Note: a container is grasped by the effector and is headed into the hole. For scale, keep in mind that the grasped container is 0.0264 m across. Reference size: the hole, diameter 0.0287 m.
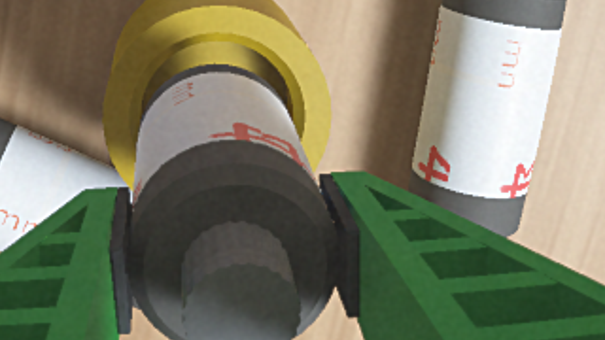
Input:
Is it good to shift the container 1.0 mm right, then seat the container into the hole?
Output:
Yes. It's already straight, so go ahead.

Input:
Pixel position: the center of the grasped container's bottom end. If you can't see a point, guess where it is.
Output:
x=214, y=135

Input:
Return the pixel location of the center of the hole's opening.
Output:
x=217, y=119

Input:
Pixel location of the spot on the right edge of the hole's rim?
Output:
x=293, y=106

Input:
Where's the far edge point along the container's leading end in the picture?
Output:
x=225, y=194

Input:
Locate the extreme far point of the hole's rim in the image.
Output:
x=229, y=190

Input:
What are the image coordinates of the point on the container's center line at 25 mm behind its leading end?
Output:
x=222, y=184

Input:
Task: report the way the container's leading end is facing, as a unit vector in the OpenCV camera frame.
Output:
[-0.03, -0.35, 0.94]

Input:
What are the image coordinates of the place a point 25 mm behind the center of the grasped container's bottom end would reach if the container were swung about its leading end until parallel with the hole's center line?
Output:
x=222, y=184

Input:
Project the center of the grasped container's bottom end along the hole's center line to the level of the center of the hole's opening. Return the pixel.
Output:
x=212, y=117

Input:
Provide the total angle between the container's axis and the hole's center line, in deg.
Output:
0
